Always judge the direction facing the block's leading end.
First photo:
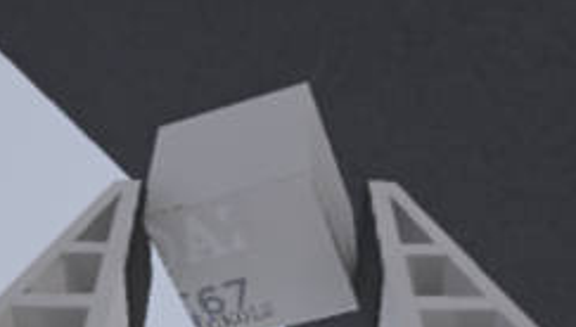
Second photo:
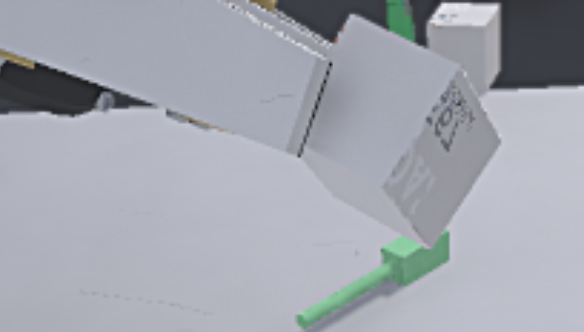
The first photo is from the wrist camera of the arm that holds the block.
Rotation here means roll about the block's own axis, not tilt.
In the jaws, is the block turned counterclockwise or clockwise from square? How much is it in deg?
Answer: clockwise, 19.8°
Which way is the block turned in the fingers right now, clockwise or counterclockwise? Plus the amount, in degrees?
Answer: clockwise, 19.8°
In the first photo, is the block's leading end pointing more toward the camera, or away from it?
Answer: away
